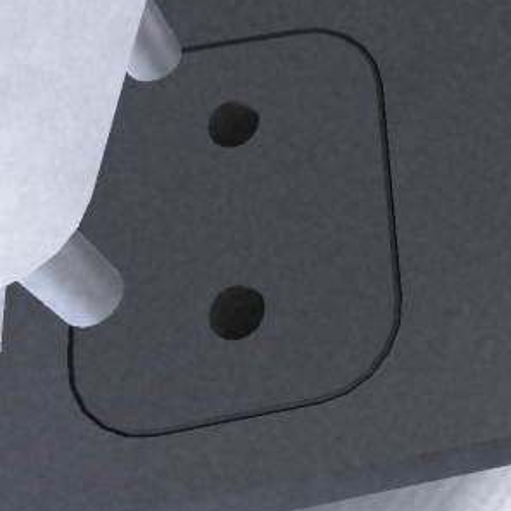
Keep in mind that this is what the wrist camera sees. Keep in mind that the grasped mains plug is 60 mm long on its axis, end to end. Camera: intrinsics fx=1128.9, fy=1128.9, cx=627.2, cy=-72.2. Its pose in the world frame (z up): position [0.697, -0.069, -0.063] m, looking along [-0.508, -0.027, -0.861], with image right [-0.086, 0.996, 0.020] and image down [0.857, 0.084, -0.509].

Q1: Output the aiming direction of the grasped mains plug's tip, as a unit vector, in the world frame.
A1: [0.12, 0.03, -0.99]

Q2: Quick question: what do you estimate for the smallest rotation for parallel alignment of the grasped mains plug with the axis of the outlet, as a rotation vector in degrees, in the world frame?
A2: [-2, 7, 0]

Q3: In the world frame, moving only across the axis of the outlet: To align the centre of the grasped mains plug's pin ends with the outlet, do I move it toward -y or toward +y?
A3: -y

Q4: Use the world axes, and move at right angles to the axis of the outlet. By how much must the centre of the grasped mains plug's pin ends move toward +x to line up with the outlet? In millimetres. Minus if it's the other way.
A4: -5

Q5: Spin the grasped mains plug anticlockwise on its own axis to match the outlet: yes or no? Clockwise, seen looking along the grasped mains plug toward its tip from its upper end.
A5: yes

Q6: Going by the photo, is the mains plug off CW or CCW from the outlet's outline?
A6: It's off 9° CW.

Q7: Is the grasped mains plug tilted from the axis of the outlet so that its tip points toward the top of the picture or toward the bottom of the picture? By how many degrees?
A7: down, 7°

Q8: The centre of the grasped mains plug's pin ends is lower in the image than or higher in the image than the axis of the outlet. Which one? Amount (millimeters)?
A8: lower, 5 mm
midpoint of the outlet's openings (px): (235,213)
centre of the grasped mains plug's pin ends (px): (126,170)
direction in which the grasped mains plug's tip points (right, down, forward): [0.00, 0.61, 0.79]

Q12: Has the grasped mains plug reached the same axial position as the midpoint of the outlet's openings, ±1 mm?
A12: no
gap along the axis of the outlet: 28 mm
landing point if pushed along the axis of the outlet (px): (232,265)
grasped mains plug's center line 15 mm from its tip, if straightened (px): (40,94)
